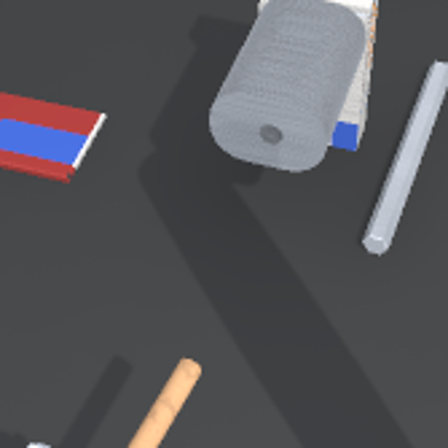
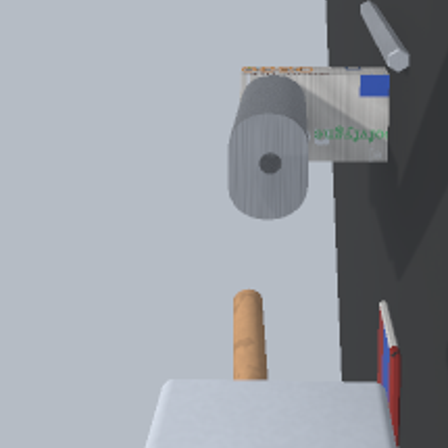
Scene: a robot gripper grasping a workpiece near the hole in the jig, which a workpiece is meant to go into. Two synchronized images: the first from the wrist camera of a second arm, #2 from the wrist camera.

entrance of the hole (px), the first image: (270, 134)
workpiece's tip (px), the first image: (190, 366)
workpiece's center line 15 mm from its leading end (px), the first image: (151, 431)
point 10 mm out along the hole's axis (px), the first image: (258, 162)
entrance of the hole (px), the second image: (270, 163)
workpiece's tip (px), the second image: (247, 301)
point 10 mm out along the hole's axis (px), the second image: (268, 179)
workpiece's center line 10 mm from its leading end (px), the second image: (249, 352)
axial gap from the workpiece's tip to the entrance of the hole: 68.5 mm
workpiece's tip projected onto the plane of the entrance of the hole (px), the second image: (266, 147)
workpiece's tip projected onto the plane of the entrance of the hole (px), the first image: (289, 135)

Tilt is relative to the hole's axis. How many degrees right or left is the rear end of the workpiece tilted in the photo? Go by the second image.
6° right.

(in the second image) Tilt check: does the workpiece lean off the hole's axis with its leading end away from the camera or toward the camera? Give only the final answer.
toward

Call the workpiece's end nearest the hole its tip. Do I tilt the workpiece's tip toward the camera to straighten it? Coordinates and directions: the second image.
No.

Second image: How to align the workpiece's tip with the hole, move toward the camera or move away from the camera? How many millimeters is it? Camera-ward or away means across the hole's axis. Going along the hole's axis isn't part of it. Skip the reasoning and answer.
away, 4.2 mm
